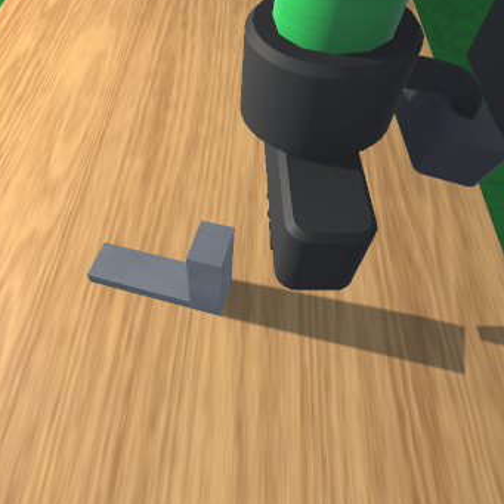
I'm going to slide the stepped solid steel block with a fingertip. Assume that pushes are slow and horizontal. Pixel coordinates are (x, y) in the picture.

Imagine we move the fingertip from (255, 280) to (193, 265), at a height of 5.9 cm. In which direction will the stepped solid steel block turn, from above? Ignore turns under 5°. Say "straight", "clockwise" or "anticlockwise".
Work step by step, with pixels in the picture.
In the picture, it goes mostly left.
The center of mass is at (186, 272). Projected to the push's height, it's at (183, 244).
The push's line passes below the center of mass.
Pushing left, below the center of mass, turns it clockwise.
Answer: clockwise
